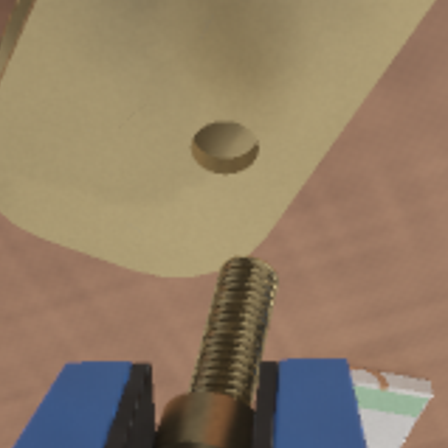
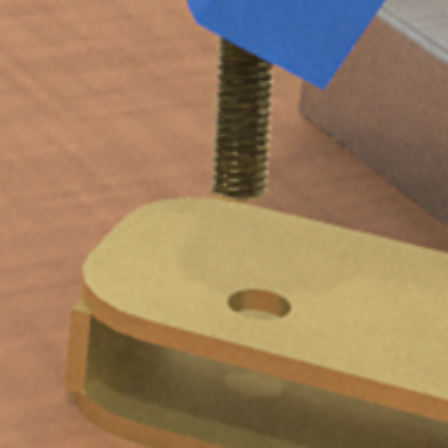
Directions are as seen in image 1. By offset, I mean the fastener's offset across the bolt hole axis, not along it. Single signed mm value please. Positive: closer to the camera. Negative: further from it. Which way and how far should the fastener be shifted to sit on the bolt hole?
6
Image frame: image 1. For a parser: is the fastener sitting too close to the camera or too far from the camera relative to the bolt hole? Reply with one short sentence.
It is too far from the camera.
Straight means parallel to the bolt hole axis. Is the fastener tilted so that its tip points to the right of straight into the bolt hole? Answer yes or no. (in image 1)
yes
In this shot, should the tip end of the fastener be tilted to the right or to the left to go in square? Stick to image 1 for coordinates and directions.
It should be tilted to the left.
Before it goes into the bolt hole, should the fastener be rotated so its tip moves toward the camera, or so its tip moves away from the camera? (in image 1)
It should be rotated so its tip moves away from the camera.
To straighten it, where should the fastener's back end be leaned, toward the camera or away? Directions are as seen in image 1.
It should be leaned toward the camera.
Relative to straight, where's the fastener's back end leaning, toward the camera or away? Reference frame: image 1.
It's leaning away from the camera.
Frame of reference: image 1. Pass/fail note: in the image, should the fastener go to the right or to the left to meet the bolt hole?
To the left
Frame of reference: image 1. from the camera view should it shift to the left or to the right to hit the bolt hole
to the left
